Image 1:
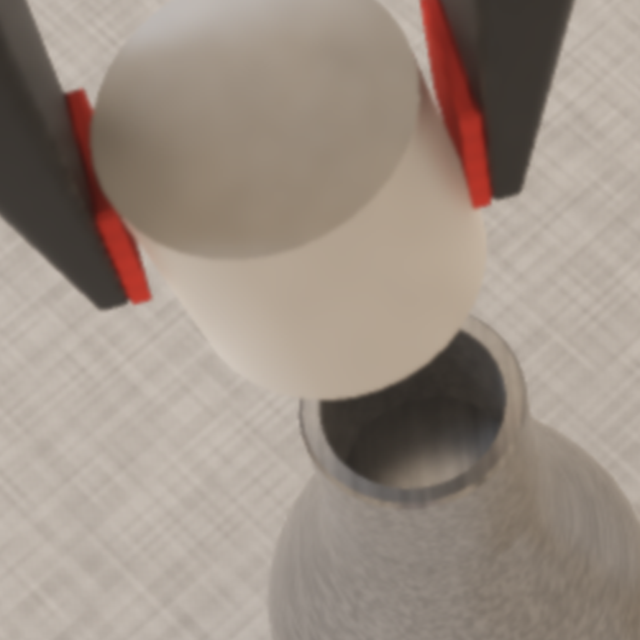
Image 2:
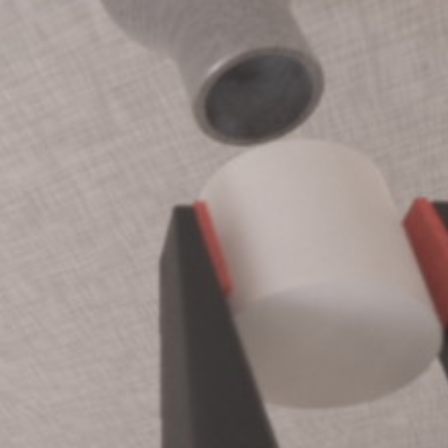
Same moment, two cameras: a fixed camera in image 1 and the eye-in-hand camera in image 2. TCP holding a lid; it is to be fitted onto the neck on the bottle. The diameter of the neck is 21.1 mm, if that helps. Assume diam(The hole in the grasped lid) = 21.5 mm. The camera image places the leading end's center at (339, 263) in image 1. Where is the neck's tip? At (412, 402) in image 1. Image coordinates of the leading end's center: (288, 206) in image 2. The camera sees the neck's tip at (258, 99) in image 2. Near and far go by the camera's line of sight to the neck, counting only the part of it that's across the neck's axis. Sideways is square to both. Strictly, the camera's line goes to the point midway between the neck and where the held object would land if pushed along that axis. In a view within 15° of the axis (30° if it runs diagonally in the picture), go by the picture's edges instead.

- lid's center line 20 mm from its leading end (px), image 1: (271, 141)
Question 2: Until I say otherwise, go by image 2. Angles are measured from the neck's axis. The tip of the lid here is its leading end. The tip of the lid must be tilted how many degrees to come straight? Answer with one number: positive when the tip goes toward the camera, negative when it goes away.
+4°
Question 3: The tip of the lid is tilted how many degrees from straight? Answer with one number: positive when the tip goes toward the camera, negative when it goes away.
-4°
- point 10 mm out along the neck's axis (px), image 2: (275, 138)
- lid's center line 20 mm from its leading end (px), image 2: (316, 319)
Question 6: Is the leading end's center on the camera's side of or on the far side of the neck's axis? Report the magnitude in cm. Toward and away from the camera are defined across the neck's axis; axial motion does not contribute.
camera's side, 0.23 cm
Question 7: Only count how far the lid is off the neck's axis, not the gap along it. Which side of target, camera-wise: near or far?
Near.
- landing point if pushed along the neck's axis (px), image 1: (378, 401)
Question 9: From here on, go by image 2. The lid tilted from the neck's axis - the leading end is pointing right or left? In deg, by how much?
right, 6°
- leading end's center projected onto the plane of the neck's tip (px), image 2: (241, 94)
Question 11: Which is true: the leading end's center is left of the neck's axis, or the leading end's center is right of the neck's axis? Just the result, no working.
left
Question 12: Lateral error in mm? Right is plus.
-2.0 mm
